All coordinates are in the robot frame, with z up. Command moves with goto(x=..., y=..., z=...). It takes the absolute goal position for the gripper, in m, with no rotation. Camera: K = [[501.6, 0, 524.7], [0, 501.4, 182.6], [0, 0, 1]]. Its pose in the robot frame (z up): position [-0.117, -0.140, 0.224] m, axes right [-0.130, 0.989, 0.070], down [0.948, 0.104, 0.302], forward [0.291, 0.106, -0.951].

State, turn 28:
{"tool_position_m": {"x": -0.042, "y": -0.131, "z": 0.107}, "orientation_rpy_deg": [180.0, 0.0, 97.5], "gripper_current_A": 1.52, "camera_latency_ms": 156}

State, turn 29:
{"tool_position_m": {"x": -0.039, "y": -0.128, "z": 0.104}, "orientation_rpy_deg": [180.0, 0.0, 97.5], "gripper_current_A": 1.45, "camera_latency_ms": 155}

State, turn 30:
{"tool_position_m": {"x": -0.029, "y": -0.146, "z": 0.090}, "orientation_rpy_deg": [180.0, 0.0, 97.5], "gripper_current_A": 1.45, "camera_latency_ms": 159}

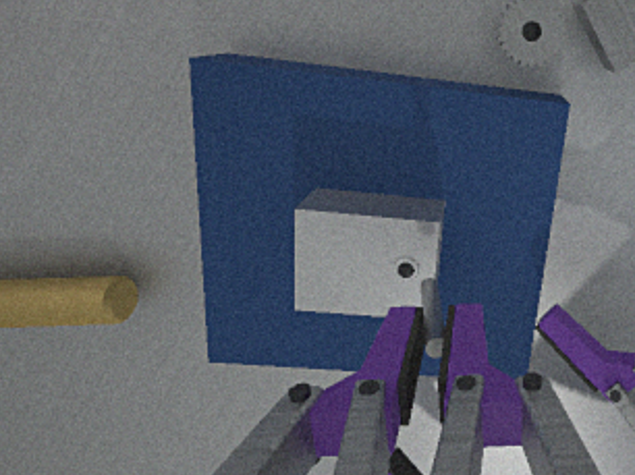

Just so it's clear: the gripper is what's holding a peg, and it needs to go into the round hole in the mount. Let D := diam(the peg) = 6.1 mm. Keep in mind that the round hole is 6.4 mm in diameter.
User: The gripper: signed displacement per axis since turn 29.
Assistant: {"x": 0.010, "y": -0.018, "z": -0.014}

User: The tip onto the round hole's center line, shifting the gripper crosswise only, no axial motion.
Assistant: goto(x=-0.028, y=-0.156, z=0.090)

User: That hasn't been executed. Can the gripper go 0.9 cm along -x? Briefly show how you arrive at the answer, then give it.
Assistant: Now at {"x": -0.029, "y": -0.146, "z": 0.090}
Move by {"x": -0.009, "y": 0.000, "z": 0.000}
x: -0.029 - 0.009 = -0.038
y: -0.146 + 0.000 = -0.146
z: 0.090 + 0.000 = 0.090
Answer: goto(x=-0.038, y=-0.146, z=0.090)
